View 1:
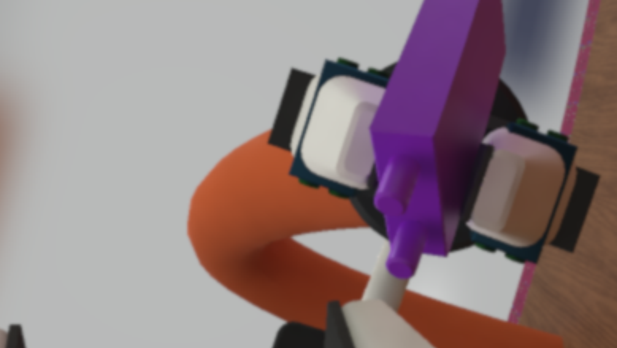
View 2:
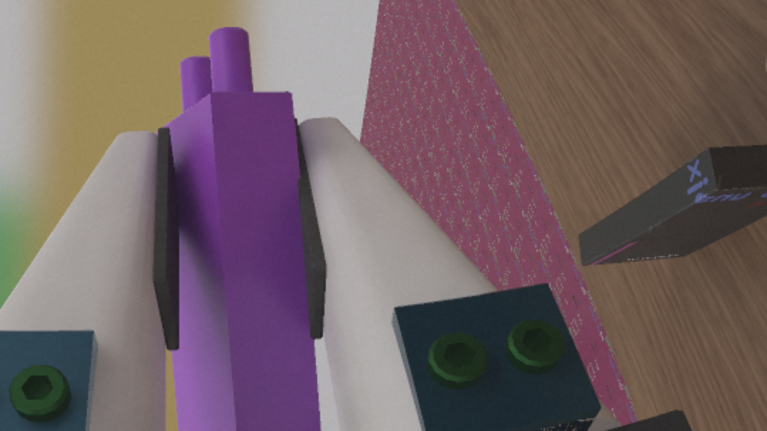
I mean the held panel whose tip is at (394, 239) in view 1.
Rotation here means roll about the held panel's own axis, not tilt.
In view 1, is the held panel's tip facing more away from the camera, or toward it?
toward
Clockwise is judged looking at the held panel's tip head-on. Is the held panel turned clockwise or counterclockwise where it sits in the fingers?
counterclockwise
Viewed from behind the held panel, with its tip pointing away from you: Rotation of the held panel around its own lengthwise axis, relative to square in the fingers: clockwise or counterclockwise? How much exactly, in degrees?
clockwise, 19°
